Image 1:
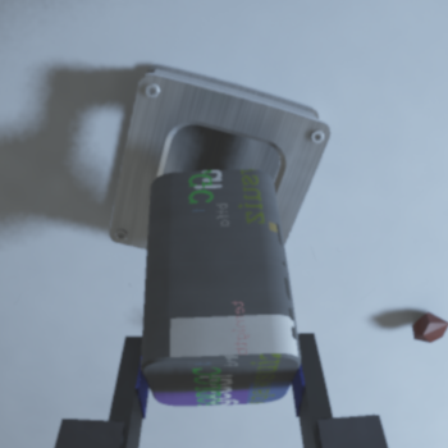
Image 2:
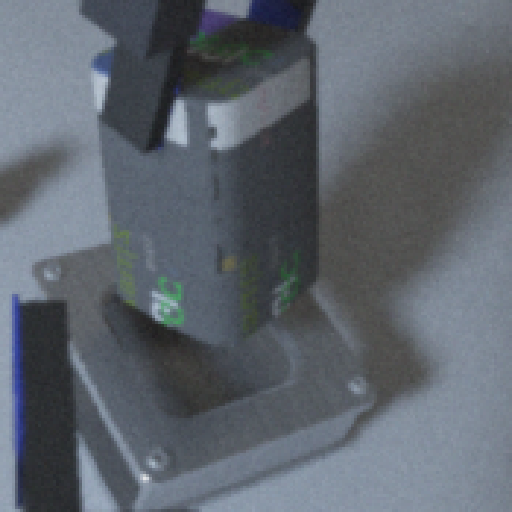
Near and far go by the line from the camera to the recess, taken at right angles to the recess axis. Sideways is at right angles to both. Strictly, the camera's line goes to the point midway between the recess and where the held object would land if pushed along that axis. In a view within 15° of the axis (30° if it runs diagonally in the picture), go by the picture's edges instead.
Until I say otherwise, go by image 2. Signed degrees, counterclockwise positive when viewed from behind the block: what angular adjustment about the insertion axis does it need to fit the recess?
-17.4
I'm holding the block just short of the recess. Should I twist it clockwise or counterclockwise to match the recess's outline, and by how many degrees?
Clockwise, 17.4 degrees.
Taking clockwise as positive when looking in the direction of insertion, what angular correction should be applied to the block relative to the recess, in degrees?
17.4°
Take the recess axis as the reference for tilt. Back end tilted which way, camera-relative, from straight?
Away from the camera.
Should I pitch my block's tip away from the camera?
Yes.
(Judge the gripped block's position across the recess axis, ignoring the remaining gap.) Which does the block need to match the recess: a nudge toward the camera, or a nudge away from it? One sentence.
It needs a nudge toward the camera.
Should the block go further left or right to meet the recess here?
right
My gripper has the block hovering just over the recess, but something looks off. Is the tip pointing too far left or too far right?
Too far right.
